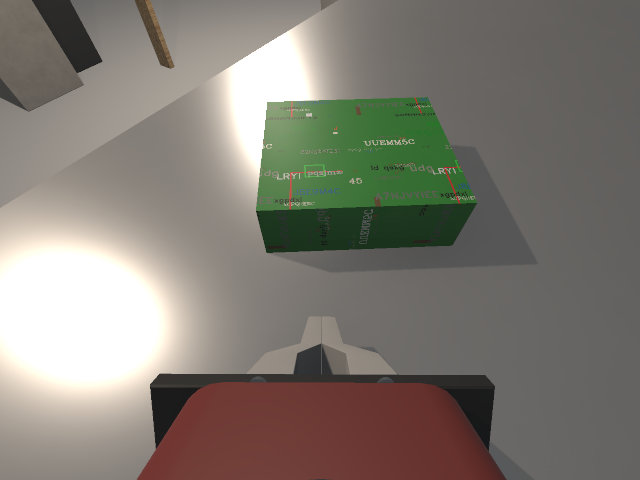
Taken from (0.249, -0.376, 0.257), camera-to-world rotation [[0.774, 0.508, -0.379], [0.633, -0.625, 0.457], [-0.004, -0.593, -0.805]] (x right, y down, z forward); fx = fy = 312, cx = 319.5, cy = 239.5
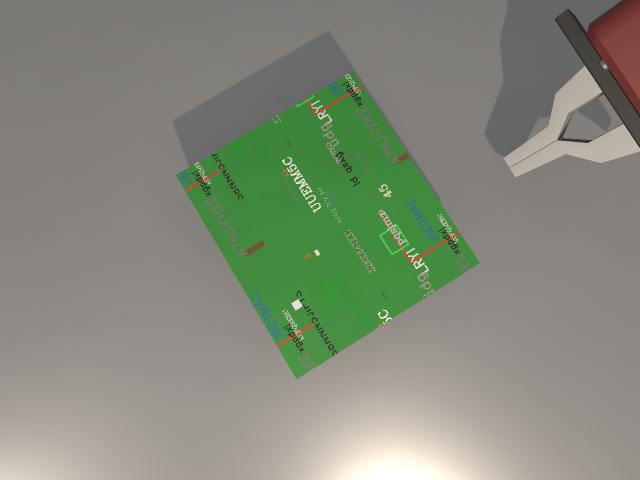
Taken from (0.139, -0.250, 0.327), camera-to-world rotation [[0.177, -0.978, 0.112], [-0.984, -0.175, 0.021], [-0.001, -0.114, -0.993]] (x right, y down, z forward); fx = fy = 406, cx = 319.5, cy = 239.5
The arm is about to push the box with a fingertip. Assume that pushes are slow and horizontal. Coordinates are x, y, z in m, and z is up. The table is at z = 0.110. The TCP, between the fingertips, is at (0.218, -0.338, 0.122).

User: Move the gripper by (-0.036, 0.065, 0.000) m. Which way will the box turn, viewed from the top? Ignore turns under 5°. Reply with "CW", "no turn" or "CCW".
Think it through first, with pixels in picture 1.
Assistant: The push goes from (321, 332) to (344, 208).
In picture 1, it goes mostly up.
The center of mass is at (353, 168). Projected to the push's height, it's at (352, 176).
The push's line passes through the center of mass.
Pushing up, through the center of mass, slides it with almost no turn.
Answer: no turn

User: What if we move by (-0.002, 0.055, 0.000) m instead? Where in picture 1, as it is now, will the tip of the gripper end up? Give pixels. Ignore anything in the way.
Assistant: (385, 250)

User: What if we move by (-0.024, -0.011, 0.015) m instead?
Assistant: (261, 303)

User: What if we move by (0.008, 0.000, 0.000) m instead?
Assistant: (336, 344)

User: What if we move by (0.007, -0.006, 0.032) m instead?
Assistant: (328, 325)

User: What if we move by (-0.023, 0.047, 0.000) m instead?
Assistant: (343, 239)
